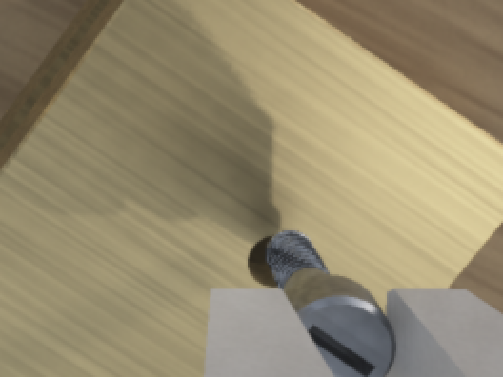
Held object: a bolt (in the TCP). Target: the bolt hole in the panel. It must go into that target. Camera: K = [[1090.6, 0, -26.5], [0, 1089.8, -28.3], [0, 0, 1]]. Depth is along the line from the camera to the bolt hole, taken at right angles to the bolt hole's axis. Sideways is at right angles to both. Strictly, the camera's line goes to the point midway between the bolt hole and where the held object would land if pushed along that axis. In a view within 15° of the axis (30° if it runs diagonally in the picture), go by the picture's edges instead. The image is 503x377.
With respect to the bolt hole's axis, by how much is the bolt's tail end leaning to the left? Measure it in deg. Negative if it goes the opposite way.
3
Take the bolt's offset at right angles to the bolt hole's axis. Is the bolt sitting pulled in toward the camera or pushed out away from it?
Pulled in toward the camera, 2.8 mm.
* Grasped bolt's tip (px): [289, 252]
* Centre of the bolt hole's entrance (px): [275, 261]
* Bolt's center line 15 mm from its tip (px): [320, 313]
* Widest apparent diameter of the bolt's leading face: 49 px
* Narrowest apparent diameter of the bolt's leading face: 44 px
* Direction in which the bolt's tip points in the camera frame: [0.06, -0.19, 0.98]
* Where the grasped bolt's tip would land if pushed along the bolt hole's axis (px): [278, 235]
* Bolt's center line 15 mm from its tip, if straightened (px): [327, 312]
